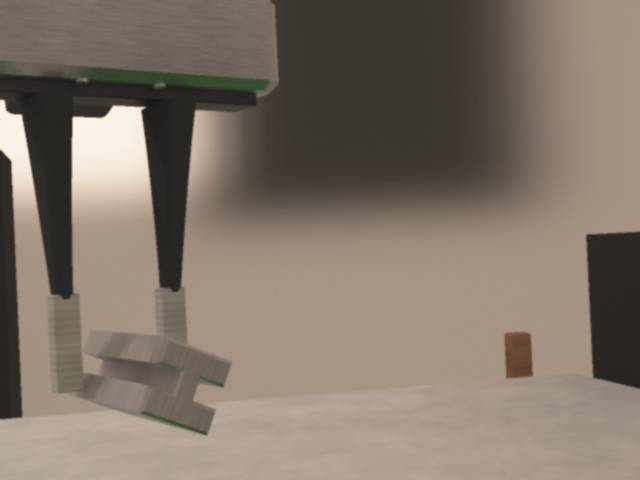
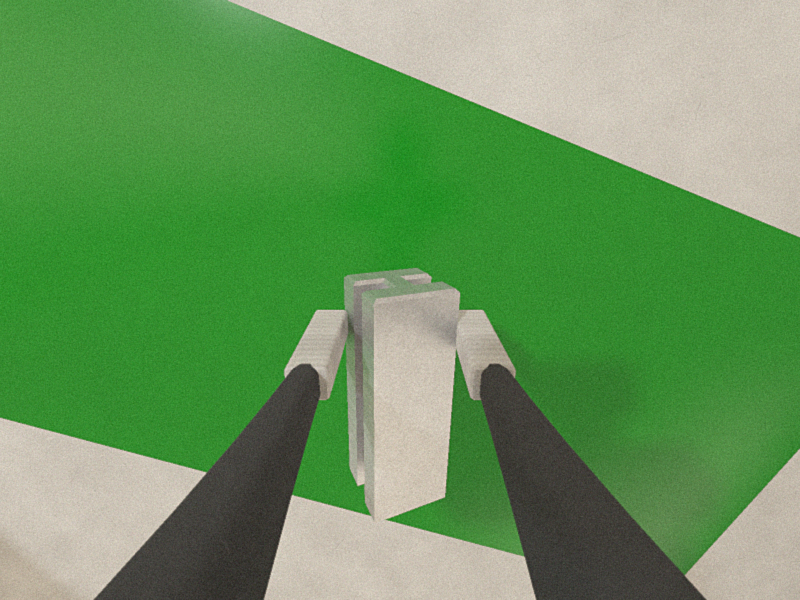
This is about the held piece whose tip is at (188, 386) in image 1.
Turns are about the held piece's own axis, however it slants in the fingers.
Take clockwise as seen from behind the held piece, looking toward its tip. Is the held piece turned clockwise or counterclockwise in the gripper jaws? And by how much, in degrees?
25° counterclockwise
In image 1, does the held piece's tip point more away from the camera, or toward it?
Toward
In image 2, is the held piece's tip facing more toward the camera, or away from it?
Away
